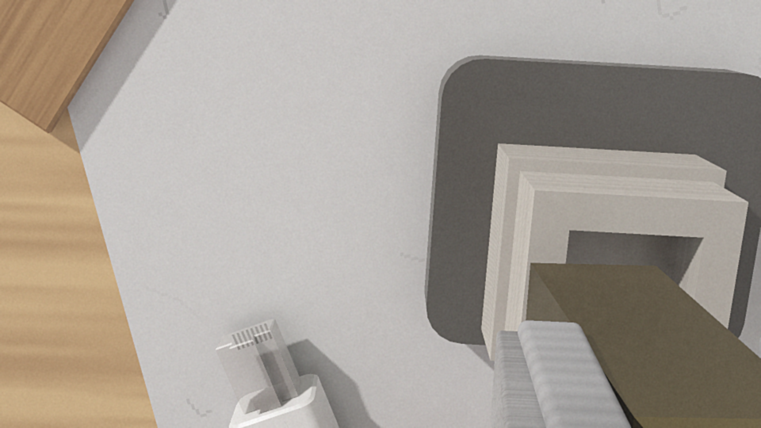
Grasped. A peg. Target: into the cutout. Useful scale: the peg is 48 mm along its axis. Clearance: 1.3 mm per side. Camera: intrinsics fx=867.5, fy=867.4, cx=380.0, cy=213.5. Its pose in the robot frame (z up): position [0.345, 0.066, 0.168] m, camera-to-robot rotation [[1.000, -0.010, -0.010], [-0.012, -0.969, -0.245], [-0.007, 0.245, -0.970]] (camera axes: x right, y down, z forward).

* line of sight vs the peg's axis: 26°
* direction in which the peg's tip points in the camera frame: [-0.03, -0.24, 0.97]

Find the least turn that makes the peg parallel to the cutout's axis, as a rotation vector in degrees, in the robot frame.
[0, -2, 0]
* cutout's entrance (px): (628, 297)
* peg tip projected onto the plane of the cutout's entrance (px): (572, 300)

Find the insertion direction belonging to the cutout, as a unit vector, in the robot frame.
[0.00, 0.00, -1.00]
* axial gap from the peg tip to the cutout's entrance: 9 mm

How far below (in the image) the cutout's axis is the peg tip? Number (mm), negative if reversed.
0

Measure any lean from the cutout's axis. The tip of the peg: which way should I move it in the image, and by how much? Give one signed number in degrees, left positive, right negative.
-2°

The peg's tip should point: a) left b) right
b
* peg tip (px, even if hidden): (586, 322)
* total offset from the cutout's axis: 9 mm
